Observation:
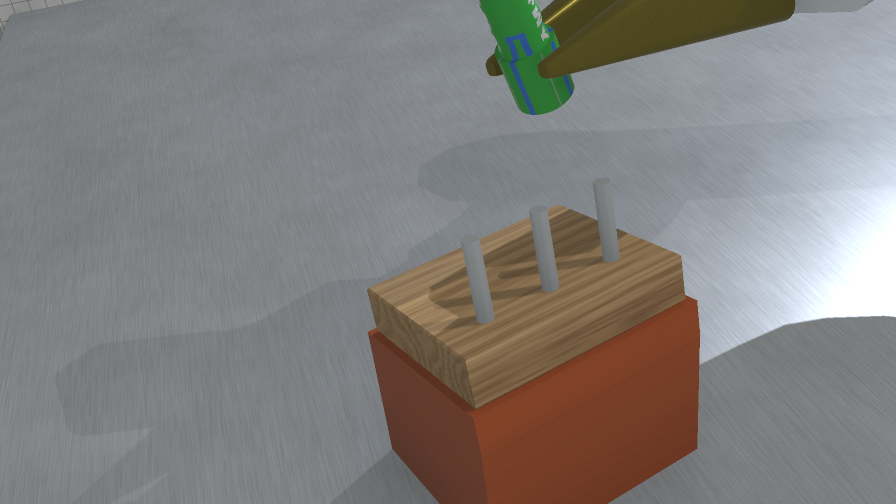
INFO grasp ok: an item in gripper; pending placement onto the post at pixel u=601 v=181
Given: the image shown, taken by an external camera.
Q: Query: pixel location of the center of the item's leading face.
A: [545, 95]
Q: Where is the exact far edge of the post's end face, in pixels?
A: [600, 178]
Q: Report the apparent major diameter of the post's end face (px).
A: 18
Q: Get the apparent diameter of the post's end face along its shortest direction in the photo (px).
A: 7
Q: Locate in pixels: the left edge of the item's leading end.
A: [517, 104]
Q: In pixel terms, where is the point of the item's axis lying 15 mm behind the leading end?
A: [527, 50]
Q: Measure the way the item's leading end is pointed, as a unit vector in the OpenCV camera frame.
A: [0.38, 0.66, 0.65]
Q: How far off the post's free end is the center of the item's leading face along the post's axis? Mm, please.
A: 31.0 mm
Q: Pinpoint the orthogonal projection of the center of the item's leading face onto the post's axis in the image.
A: [587, 76]
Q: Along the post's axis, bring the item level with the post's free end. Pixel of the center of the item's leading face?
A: [561, 202]
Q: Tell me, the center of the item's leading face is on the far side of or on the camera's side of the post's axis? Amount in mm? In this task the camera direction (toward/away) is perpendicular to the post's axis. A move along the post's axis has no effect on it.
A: 10.3 mm to the camera's side
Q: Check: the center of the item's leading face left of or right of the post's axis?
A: Left
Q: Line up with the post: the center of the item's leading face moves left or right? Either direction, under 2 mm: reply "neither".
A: Right
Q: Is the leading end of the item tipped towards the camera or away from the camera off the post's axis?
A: Away
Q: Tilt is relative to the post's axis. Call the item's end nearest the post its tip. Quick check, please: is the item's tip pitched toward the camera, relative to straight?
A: No
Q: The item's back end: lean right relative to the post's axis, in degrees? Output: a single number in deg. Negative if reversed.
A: -10.6
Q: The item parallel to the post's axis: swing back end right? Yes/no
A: Yes
